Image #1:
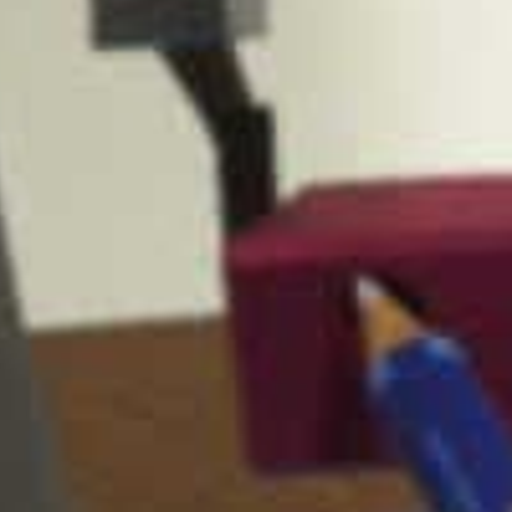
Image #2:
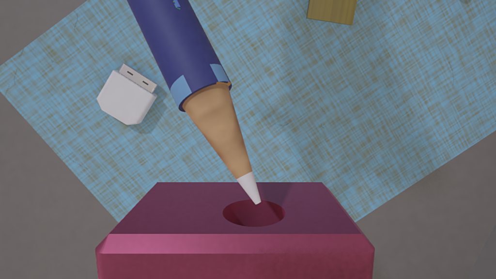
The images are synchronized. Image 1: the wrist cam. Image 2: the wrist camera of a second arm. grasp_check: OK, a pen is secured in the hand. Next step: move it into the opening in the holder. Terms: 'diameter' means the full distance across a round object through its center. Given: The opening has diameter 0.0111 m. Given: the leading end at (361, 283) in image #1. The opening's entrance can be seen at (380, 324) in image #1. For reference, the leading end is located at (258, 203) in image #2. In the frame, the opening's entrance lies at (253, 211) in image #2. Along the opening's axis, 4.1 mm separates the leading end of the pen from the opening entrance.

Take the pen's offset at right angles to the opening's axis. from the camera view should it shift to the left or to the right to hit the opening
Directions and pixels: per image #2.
to the left
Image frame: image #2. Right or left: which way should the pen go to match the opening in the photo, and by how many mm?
Left, 0.7 mm
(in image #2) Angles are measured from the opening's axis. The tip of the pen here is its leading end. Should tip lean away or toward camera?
away
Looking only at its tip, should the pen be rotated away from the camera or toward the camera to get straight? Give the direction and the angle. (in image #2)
Away from the camera, 19.0°
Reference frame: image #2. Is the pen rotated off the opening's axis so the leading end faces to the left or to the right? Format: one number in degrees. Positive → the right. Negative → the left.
+27.3
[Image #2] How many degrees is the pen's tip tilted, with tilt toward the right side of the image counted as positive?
27.3°
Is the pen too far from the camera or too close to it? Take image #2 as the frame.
Too close to the camera, by 5.7 mm.
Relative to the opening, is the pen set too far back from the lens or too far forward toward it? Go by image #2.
Too far forward toward the lens, 5.7 mm.
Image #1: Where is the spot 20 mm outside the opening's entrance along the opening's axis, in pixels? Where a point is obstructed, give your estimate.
(335, 381)
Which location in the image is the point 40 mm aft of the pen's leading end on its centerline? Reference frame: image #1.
(487, 504)
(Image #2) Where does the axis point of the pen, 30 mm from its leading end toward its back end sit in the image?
(178, 42)
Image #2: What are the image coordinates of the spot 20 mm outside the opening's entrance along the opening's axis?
(254, 97)
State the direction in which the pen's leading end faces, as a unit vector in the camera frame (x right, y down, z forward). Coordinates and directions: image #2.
[0.45, 0.88, -0.15]
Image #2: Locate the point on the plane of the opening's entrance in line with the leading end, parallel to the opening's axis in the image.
(258, 227)
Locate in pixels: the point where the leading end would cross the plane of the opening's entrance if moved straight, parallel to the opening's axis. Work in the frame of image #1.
(370, 273)
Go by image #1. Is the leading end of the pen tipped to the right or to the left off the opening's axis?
Left
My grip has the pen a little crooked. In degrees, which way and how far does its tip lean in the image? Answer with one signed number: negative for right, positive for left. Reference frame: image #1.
26.7°
